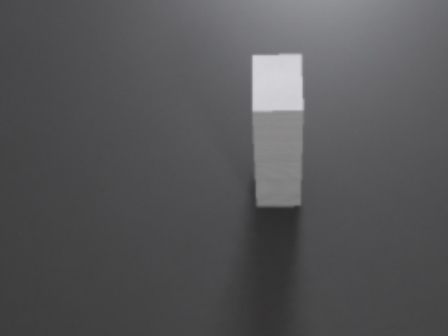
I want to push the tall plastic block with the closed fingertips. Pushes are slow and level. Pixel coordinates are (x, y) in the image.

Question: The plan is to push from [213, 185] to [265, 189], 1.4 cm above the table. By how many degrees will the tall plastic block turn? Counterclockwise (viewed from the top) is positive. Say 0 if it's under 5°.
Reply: 18
